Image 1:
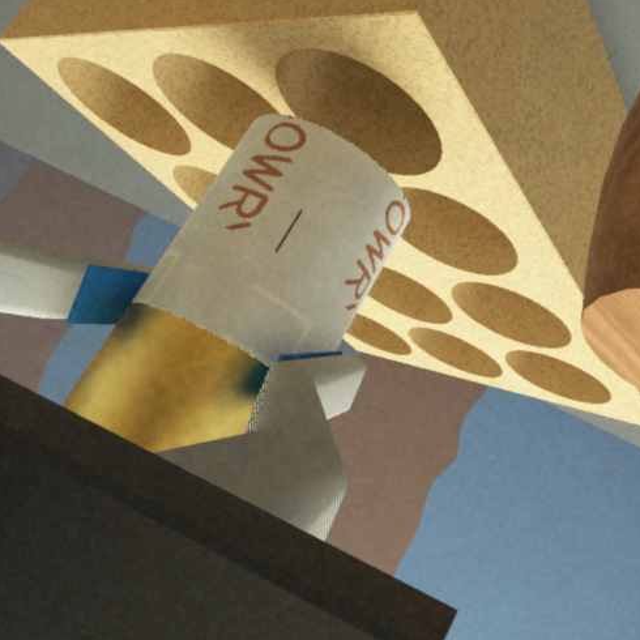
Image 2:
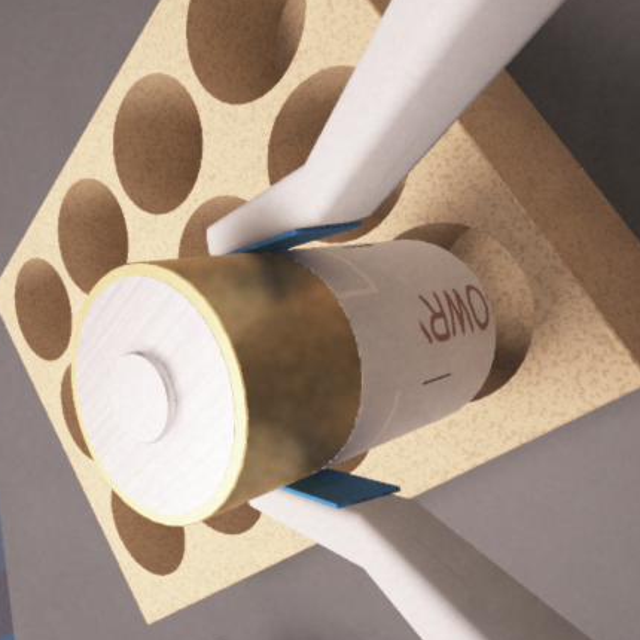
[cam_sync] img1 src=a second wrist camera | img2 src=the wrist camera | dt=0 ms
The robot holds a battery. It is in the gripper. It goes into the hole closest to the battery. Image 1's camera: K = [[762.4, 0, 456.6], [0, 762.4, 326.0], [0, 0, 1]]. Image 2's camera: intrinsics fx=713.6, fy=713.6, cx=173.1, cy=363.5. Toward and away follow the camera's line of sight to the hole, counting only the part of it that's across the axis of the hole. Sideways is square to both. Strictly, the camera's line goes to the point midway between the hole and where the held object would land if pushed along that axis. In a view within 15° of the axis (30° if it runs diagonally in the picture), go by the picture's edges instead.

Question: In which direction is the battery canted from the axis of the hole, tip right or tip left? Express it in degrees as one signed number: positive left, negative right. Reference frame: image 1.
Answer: -2
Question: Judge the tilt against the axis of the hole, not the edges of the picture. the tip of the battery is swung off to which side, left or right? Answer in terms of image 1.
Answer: right
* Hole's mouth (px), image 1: [358, 117]
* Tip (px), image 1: [331, 174]
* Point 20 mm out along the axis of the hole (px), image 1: [310, 202]
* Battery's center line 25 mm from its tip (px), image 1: [262, 286]
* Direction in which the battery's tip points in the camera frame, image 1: [0.43, -0.85, 0.31]
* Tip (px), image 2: [404, 332]
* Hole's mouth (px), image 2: [438, 315]
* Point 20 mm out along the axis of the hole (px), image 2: [382, 332]
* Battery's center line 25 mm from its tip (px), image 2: [320, 353]
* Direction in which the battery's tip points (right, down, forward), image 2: [0.74, -0.16, 0.66]
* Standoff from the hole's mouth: 13 mm
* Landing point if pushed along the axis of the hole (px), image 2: [441, 321]
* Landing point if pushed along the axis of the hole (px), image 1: [363, 118]
